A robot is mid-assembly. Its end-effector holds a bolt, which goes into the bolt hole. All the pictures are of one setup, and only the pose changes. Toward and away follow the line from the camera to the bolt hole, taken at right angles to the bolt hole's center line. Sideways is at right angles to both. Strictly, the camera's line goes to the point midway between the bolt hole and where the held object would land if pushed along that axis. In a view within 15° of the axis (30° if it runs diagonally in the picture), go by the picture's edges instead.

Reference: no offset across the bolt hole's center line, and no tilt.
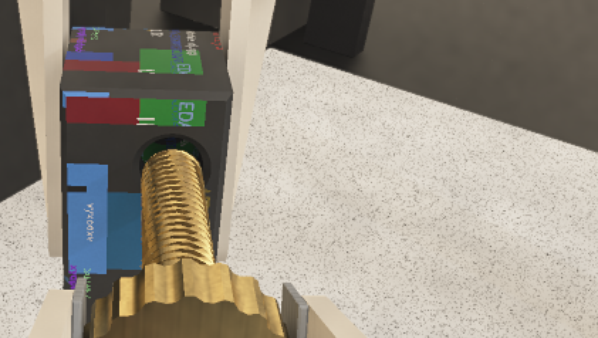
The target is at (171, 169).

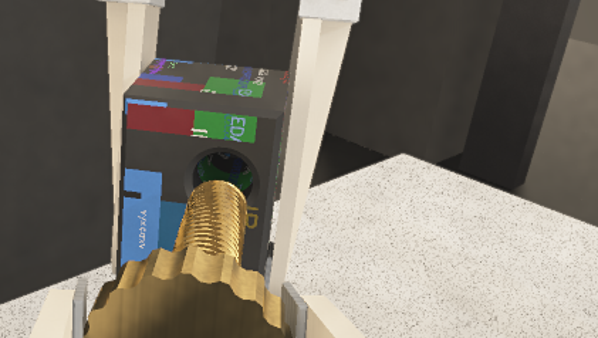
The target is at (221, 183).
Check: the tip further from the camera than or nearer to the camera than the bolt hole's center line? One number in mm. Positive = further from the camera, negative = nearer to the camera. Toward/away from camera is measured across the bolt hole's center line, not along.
2
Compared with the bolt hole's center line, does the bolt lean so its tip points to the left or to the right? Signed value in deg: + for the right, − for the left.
-2
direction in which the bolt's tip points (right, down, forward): [0.16, -0.36, 0.92]

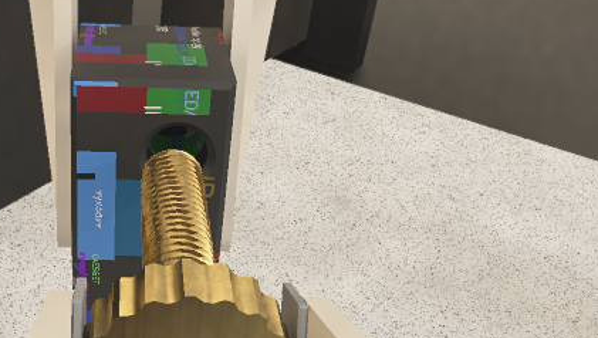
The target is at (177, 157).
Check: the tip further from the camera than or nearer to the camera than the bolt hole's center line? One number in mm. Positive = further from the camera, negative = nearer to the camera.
-1
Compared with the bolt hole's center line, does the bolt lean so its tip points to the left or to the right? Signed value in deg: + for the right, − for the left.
0
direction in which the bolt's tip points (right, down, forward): [-0.01, -0.50, 0.86]

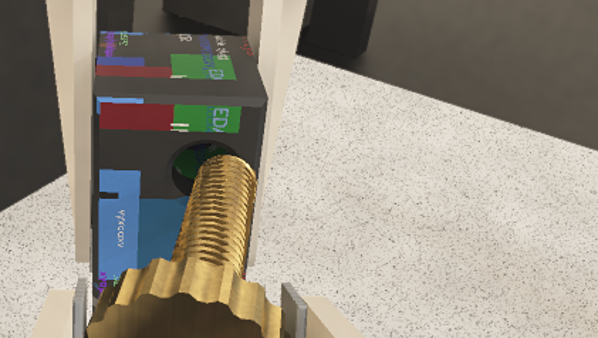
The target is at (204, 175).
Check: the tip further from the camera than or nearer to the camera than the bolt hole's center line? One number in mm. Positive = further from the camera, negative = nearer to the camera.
2
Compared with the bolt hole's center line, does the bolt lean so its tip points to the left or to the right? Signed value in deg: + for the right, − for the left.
11
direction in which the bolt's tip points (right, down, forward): [0.19, -0.48, 0.86]

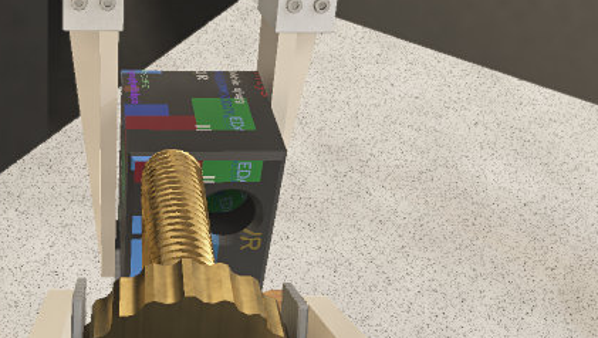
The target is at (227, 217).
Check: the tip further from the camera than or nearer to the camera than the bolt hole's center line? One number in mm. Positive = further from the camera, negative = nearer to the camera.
-25
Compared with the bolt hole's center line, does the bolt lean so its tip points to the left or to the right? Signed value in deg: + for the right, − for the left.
2
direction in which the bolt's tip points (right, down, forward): [-0.01, -0.50, 0.86]

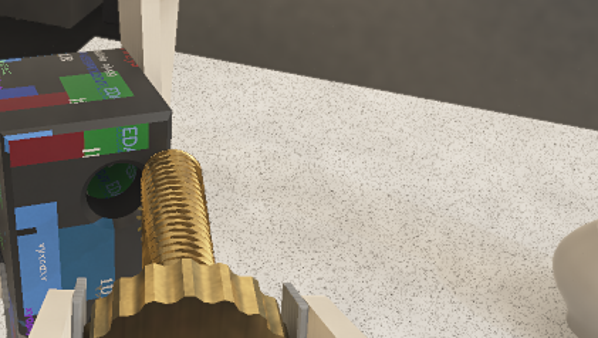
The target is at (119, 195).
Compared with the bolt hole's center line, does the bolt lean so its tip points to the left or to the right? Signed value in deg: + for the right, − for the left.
14
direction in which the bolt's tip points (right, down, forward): [-0.01, -0.50, 0.86]

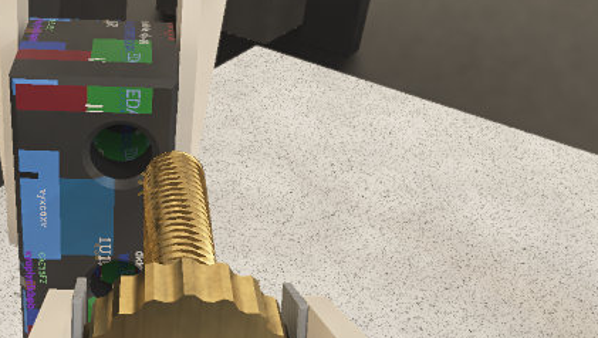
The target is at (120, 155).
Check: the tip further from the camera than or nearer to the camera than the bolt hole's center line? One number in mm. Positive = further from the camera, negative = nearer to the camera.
2
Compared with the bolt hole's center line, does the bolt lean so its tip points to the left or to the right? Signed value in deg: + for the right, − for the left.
1
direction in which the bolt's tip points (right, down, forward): [0.00, -0.50, 0.87]

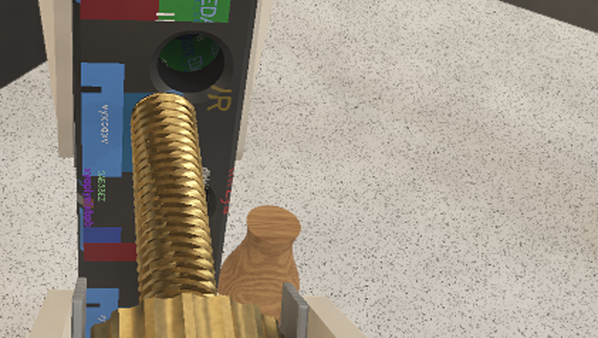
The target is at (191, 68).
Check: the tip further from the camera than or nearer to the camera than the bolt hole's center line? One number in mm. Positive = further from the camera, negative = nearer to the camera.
6
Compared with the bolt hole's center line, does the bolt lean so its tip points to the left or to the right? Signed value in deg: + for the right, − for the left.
0
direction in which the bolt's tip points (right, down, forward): [-0.05, -0.75, 0.66]
